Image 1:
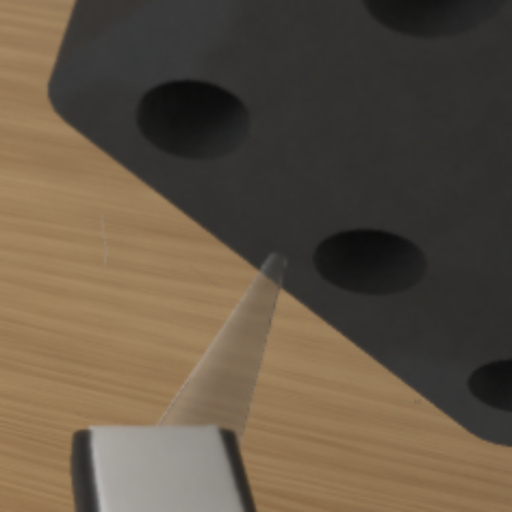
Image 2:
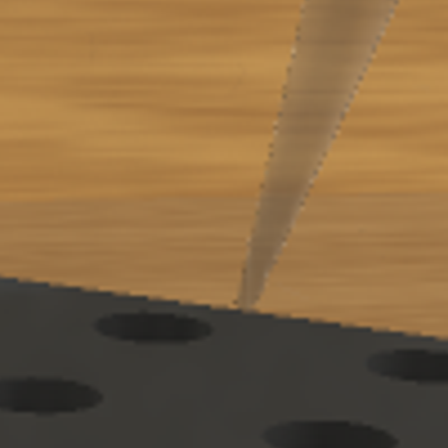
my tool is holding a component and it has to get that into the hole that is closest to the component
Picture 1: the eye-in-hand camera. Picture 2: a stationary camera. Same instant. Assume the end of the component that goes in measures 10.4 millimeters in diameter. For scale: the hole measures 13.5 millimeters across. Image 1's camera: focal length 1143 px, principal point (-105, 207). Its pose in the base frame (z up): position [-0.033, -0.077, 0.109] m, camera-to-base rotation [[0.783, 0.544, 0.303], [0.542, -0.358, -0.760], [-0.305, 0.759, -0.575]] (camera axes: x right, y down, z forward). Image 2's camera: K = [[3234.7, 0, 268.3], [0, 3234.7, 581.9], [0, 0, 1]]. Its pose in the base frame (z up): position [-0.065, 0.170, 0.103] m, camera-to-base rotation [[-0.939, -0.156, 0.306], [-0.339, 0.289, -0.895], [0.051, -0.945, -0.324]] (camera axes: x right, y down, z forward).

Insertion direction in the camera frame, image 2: [-0.05, 0.94, 0.32]
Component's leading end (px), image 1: (278, 259)
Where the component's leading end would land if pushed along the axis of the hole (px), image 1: (279, 247)
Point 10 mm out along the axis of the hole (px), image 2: (156, 239)
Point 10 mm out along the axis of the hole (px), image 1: (363, 327)
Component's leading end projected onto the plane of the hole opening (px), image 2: (243, 323)
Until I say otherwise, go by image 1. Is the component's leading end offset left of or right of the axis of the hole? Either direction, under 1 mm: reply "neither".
Left
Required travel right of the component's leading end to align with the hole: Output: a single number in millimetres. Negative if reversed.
10.8
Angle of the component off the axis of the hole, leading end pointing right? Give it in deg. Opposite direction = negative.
8
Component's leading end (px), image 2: (244, 306)
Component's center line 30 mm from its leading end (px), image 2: (327, 64)
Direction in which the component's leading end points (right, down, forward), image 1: [0.48, -0.53, 0.69]
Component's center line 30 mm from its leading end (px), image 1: (209, 413)
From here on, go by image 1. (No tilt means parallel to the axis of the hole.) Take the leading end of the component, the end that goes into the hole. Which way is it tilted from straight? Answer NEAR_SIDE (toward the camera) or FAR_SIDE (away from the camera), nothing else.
FAR_SIDE
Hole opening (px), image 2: (152, 327)
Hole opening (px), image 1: (369, 263)
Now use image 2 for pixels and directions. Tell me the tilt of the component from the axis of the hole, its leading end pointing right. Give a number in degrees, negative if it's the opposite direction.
-15
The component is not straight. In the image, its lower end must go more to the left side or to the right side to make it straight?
right
